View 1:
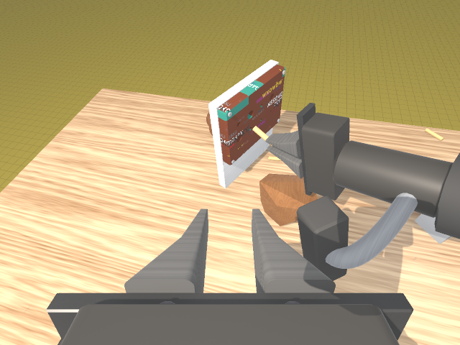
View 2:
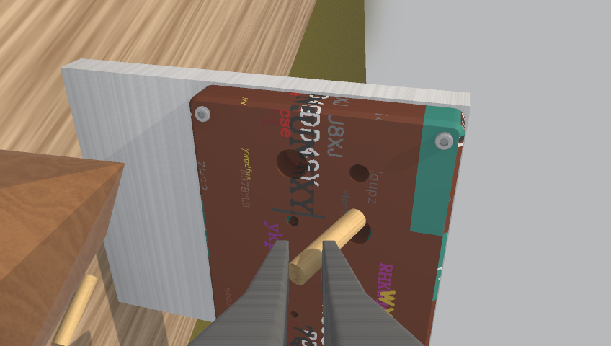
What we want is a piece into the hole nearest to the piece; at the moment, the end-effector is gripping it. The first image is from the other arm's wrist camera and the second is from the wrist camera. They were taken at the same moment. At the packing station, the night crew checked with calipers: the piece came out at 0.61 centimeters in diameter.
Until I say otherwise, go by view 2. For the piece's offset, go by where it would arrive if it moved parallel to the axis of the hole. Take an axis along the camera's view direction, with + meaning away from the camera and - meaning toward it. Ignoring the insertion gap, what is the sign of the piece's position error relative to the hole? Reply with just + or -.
+

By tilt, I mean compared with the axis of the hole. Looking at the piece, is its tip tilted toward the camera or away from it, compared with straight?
toward

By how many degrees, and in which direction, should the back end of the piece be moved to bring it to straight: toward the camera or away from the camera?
6°, toward the camera

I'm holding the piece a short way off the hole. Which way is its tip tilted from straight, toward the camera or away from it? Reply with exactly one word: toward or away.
toward

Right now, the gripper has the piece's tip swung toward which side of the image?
Right

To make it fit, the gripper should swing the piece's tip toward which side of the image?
Left

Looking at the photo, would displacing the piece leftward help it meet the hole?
Yes

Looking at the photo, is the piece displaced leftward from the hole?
No
